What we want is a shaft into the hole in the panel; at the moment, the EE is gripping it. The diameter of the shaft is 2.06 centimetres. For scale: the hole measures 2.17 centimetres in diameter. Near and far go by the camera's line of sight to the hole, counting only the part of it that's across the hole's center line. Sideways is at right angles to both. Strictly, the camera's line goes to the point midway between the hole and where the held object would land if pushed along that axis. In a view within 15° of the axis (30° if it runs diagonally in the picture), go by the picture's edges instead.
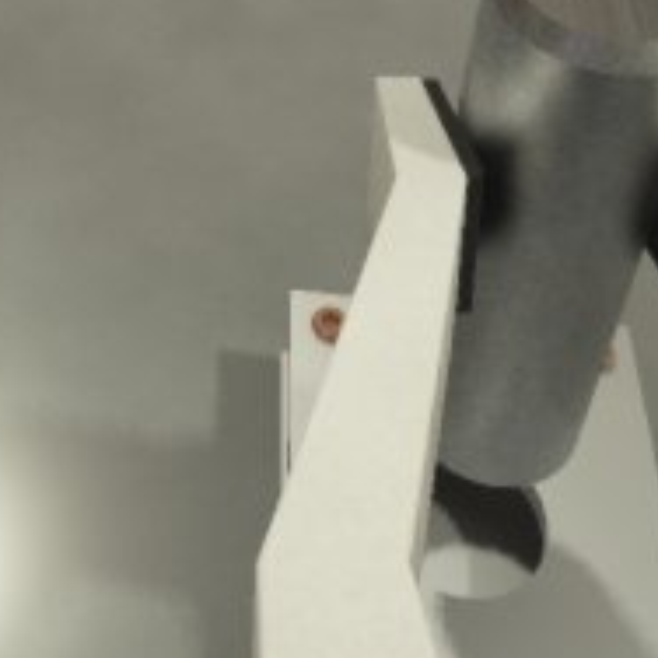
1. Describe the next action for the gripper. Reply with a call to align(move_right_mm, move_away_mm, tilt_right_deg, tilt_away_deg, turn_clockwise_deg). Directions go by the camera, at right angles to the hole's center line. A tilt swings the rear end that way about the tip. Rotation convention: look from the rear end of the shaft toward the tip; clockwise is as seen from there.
align(0.0, 0.0, 0, 0, 0)

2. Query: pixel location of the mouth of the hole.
(458, 510)

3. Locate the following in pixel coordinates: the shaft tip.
(485, 412)

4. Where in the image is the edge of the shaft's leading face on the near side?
(469, 473)

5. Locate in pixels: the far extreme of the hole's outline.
(478, 438)

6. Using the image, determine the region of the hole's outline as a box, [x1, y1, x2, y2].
[371, 431, 547, 598]

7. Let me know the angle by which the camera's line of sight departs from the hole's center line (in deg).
32

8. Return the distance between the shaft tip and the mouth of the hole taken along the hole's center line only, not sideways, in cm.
2.14

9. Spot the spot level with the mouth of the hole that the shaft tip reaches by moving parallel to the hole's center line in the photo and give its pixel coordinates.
(458, 510)
